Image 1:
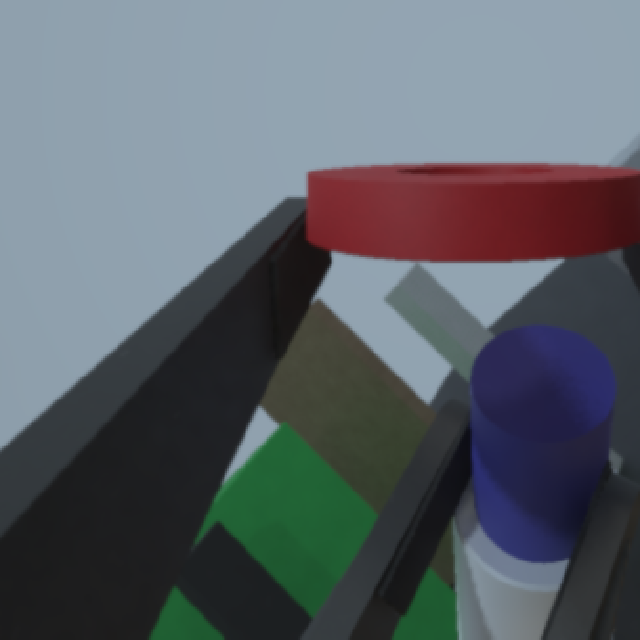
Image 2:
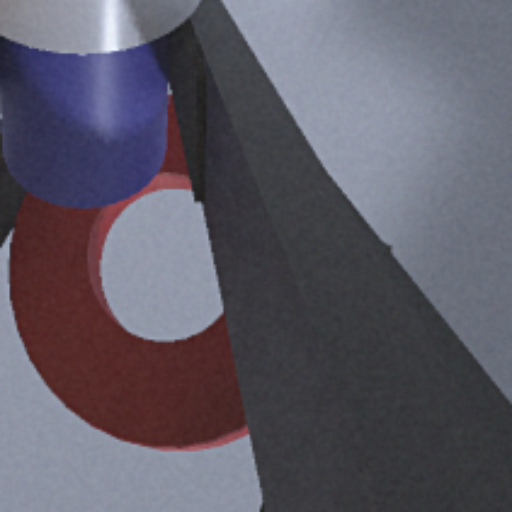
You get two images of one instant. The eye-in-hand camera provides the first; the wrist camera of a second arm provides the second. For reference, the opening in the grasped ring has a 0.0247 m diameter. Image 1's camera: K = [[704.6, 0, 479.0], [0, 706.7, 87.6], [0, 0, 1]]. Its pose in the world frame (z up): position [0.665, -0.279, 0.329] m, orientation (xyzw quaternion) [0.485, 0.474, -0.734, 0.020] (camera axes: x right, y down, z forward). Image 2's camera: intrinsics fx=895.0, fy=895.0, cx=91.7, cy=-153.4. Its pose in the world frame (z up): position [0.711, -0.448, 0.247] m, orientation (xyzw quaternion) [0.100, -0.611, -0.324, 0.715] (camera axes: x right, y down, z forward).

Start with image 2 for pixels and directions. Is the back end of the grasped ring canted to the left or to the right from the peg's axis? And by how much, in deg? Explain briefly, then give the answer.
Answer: Leading end at [163, 252]
10 mm back along its center line: [173, 266]
If it were straight, that would be at [161, 294]
The difference has a component of 12.9 px to the right
At about 6.11 px/mm, that's 12.9 / 6.11 = 2.1 mm
Its back end leans asin(2.1 / 10) = 12° that way, so its leading end points to the left
Answer: right, 12°

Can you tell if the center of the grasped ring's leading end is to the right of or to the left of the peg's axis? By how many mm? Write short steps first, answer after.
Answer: Leading end at [163, 252], peg at [84, 141]
Gap along the axis ≈ 24.2 mm
Pushed straight on, it lands at [169, 139]
Its miss has a component of 85.0 px to the right
Scale that way ≈ 6.92 px/mm
Offset = 85.0 / 6.92 = 12.3 mm
Answer: right, 12.3 mm

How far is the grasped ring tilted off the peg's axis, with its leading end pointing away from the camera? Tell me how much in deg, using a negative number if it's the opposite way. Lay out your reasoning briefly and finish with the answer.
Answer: Leading end at [163, 252]
10 mm back along its center line: [173, 266]
If it were straight, that would be at [161, 294]
The difference has a component of 23.7 px further from the camera
At about 5.42 px/mm, that's 23.7 / 5.42 = 4.4 mm
Its back end leans asin(4.4 / 10) = 26° that way, so its leading end points nearer to the camera
Answer: -26
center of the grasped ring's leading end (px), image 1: [475, 231]
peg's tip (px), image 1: [542, 378]
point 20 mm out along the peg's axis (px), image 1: [545, 281]
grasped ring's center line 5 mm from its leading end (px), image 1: [475, 199]
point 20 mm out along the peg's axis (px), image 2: [84, 236]
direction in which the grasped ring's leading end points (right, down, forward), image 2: [-0.23, -0.58, -0.78]
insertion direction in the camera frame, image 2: [0.00, -0.89, -0.46]
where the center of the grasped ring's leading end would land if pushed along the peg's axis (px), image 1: [478, 348]

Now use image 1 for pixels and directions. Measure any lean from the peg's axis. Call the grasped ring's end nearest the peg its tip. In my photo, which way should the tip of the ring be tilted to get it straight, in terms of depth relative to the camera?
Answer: Away from the camera
